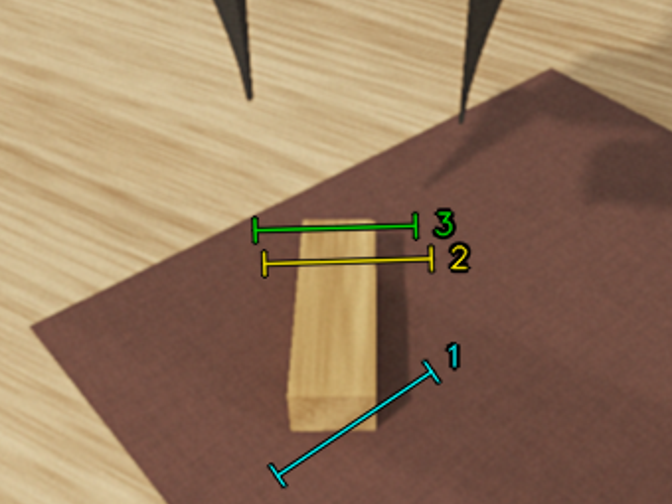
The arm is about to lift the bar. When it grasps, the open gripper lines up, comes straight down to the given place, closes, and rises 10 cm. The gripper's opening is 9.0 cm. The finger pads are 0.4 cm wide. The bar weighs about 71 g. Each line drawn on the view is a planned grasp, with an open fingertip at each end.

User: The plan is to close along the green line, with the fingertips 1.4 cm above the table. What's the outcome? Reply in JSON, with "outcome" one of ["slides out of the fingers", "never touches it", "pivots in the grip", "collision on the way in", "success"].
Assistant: {"outcome": "never touches it"}
